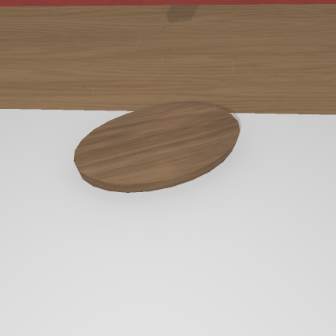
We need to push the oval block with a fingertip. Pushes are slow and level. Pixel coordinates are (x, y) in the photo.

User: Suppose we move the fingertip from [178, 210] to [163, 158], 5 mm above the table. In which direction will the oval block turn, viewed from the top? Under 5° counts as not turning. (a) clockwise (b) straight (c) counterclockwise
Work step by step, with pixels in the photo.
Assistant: In the photo, it goes mostly up.
The center of mass is at [158, 145].
The push's line passes through the center of mass.
Pushing up, through the center of mass, slides it with almost no turn.
Answer: b
